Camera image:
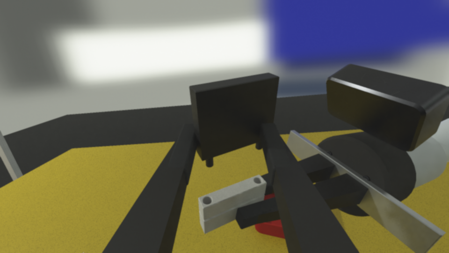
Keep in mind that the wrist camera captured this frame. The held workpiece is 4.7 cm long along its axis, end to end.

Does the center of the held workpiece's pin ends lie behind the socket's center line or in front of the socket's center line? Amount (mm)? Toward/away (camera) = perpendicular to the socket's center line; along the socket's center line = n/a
Behind, 11.7 mm

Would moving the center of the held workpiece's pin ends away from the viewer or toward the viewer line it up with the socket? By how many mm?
Toward, 11.7 mm

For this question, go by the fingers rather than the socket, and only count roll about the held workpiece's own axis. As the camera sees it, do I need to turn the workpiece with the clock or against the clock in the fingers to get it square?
with

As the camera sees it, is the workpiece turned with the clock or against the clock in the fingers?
against

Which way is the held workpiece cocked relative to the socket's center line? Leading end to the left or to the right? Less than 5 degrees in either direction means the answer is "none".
none

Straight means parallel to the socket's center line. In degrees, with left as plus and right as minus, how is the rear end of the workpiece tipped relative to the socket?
+2°
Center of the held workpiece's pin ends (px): (235, 156)
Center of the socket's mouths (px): (234, 189)
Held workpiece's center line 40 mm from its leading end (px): (236, 94)
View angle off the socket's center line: 42 degrees
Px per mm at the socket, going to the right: 1.7
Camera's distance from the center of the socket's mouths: 11.9 cm
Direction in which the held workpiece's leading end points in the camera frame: [0.01, 0.86, 0.51]
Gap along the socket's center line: 15.3 mm
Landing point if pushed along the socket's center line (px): (234, 175)
